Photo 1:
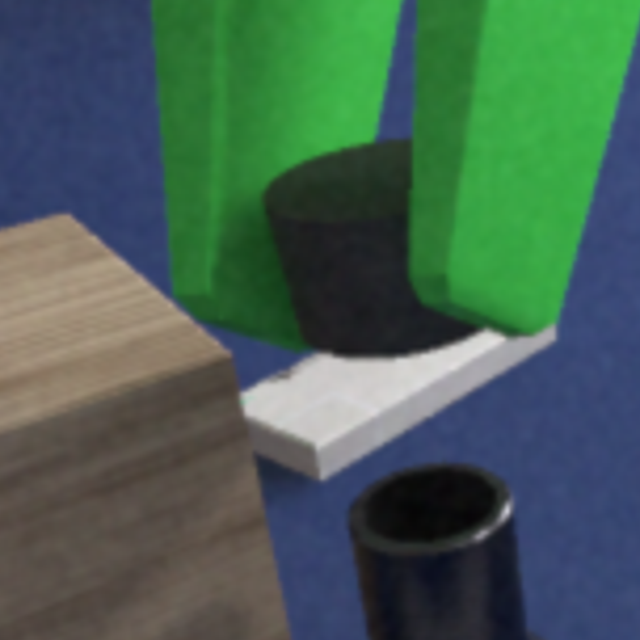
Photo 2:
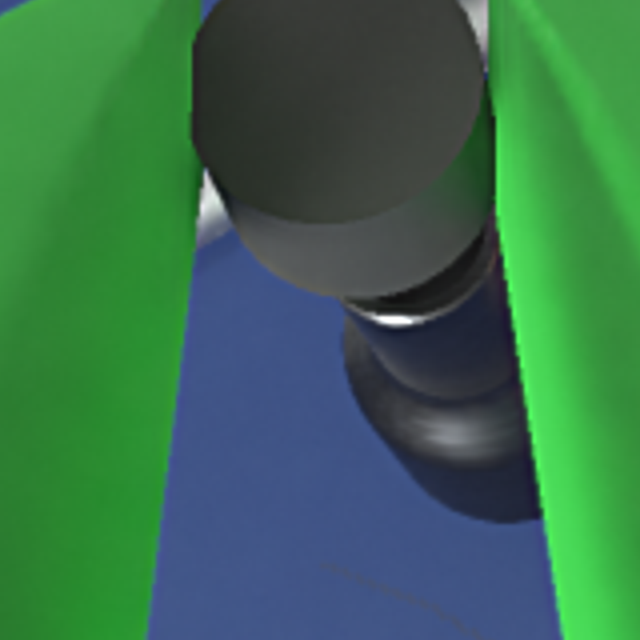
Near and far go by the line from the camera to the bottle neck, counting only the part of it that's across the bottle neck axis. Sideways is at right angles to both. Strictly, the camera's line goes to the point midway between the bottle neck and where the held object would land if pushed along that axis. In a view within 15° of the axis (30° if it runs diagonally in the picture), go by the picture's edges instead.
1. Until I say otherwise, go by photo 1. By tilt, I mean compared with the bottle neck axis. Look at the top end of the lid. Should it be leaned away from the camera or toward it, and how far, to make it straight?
Toward the camera, 4 degrees
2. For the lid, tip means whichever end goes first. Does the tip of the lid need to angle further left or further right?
Further left
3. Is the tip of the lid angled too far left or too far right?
Too far right
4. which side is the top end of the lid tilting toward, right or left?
left
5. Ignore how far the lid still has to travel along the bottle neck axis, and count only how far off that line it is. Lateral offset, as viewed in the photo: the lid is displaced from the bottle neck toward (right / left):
Right
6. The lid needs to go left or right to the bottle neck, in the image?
Left
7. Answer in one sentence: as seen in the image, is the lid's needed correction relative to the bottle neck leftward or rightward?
Its needed correction is leftward.
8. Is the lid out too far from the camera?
Yes
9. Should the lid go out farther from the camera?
No
